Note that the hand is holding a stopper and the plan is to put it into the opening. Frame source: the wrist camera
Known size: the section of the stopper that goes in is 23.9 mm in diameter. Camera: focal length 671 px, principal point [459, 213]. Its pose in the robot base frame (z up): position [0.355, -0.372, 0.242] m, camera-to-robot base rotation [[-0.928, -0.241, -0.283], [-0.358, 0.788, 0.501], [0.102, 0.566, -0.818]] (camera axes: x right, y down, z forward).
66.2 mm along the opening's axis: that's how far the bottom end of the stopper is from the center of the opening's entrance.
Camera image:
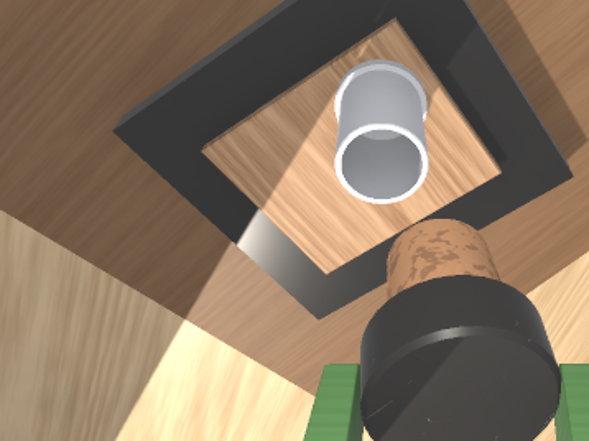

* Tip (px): [438, 261]
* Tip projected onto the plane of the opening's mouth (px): [421, 120]
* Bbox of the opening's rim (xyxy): [341, 129, 422, 199]
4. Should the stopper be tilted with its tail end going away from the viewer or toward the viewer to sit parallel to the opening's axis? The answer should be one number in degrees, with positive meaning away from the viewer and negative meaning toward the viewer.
2.1
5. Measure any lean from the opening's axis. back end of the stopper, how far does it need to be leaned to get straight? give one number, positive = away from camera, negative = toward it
+2.1°
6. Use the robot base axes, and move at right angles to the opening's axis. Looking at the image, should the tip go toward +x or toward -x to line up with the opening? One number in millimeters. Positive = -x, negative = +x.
-6
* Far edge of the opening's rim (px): [385, 199]
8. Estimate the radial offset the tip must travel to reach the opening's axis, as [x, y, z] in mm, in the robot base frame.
[6.4, 18.0, 0.0]
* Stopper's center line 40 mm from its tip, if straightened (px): [457, 413]
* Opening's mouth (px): [382, 165]
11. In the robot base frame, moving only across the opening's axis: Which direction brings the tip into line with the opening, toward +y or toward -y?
+y
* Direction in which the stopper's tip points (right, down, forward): [-0.13, -0.53, 0.84]
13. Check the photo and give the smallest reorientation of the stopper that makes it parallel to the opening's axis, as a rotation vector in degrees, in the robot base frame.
[-3, 1, 0]
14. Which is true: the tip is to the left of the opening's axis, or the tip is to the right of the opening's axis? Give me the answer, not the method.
Right
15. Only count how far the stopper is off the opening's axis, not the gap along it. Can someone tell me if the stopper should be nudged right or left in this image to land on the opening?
It should be nudged left.
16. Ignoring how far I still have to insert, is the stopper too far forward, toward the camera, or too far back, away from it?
It's too far forward.
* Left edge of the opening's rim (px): [341, 168]
